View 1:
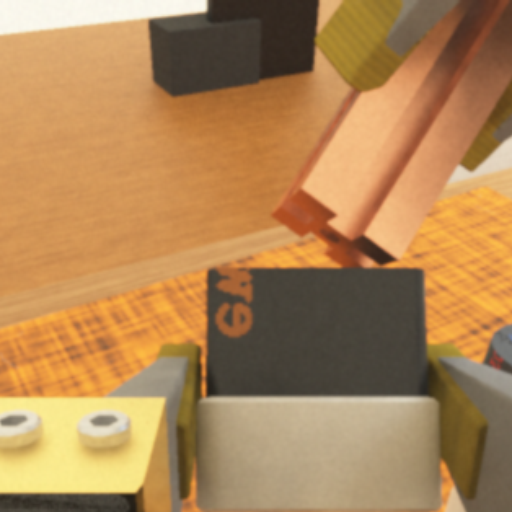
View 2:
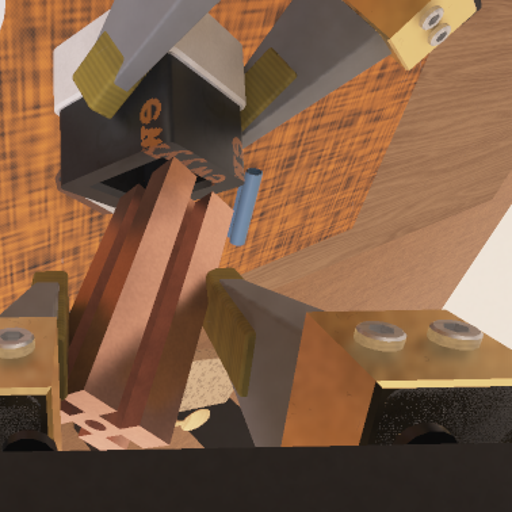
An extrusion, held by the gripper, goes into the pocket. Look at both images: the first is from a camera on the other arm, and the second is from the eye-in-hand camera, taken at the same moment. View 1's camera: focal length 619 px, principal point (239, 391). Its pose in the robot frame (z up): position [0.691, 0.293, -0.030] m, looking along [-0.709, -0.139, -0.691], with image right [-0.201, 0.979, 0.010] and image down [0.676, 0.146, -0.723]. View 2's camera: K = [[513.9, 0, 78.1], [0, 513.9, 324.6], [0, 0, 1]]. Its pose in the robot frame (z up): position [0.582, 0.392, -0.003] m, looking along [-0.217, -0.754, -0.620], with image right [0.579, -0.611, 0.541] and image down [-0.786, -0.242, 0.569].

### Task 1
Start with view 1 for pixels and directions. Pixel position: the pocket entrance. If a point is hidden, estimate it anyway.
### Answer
(305, 296)

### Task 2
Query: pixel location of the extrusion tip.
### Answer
(330, 236)

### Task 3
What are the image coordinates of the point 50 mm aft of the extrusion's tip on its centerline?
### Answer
(474, 6)

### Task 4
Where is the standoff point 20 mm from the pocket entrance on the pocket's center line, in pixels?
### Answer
(304, 194)

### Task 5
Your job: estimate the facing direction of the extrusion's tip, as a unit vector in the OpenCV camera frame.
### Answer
[-0.53, 0.85, -0.05]

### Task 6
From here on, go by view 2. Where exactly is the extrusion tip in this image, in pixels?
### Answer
(175, 203)

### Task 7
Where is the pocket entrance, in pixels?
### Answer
(152, 185)

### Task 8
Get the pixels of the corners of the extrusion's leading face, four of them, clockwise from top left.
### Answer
(120, 197), (174, 156), (233, 210), (175, 243)

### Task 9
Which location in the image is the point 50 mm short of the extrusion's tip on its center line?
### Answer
(113, 376)

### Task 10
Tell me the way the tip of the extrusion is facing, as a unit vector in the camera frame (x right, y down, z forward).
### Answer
[0.34, -0.80, 0.50]

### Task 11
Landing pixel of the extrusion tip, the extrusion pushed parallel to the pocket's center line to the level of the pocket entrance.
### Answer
(173, 171)

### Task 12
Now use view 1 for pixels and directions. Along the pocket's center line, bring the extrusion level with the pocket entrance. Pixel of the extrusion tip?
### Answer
(330, 282)

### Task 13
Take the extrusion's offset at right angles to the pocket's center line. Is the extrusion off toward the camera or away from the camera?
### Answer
toward the camera

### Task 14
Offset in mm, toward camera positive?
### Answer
8.6 mm

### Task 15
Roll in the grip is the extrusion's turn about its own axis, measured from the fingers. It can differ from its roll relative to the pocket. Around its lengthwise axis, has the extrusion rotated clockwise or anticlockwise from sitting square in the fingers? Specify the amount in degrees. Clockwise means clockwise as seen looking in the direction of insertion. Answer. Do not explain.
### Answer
clockwise, 35°

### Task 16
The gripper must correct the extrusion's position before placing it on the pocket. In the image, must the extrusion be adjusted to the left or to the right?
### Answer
To the left

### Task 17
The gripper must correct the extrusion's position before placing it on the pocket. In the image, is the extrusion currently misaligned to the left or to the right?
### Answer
To the right

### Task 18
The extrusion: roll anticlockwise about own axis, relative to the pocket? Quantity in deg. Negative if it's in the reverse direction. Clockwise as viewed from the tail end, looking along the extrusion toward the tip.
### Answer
14

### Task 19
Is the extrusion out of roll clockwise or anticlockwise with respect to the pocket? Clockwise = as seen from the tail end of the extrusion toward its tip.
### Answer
anticlockwise

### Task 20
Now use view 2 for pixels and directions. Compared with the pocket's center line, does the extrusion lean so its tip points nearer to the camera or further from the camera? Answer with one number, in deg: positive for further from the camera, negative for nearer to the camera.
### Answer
28

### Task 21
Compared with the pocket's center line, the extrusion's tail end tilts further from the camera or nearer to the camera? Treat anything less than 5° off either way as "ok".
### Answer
nearer
